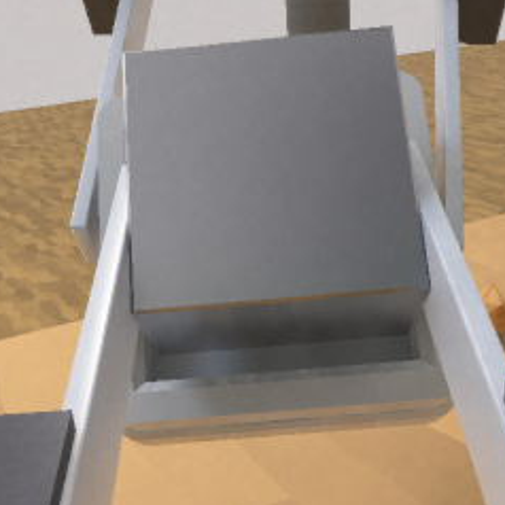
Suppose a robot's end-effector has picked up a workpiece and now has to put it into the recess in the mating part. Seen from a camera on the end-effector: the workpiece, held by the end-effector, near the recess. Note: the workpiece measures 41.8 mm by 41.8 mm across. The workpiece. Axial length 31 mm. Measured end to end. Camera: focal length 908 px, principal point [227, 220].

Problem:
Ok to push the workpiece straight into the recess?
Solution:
Yes. It's lined up and straight, so guide it straight in.
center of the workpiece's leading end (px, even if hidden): [272, 230]
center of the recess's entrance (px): [270, 237]
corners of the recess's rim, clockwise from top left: [134, 129], [386, 105], [422, 357], [143, 380]
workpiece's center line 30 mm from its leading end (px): [267, 164]
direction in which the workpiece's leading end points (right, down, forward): [0.07, 0.33, 0.94]
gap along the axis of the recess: 0.2 mm
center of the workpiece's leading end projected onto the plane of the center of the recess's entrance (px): [272, 230]
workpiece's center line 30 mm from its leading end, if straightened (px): [267, 164]
